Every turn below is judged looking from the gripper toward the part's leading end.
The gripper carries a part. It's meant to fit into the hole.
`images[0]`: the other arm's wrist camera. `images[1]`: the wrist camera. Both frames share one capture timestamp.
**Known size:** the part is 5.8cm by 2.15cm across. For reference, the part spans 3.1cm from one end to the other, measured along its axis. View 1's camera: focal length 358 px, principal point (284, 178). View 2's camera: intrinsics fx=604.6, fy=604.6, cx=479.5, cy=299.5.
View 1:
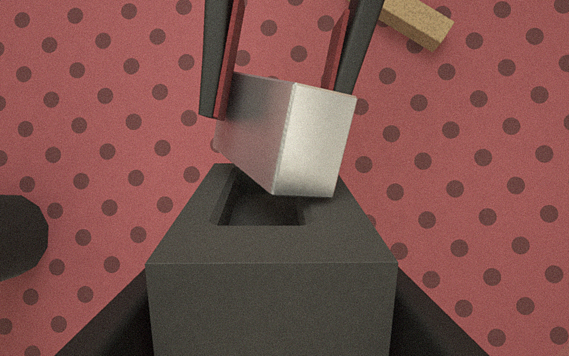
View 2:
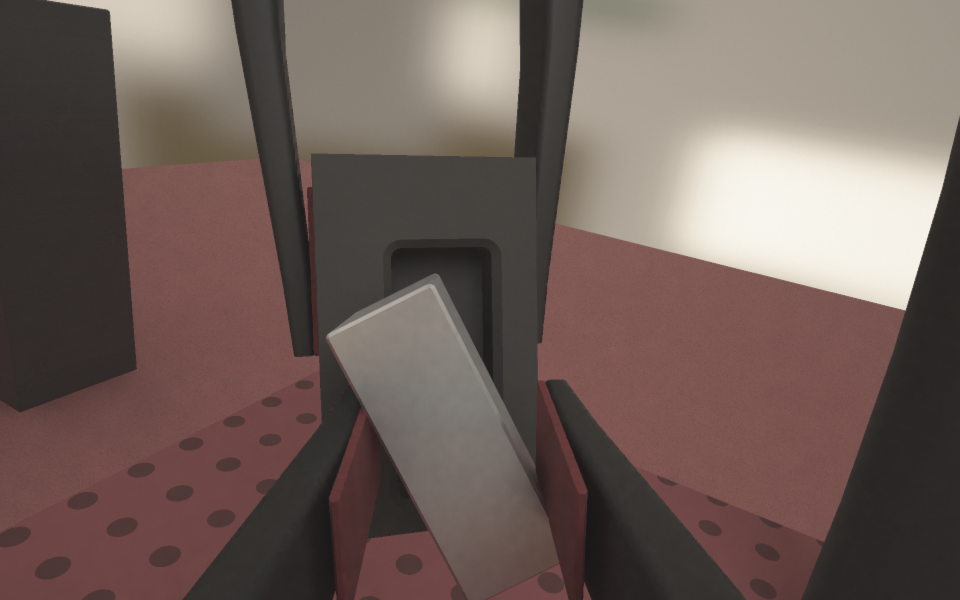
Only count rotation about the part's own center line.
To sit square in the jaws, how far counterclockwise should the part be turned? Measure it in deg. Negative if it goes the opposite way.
-26
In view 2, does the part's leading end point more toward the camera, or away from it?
Away
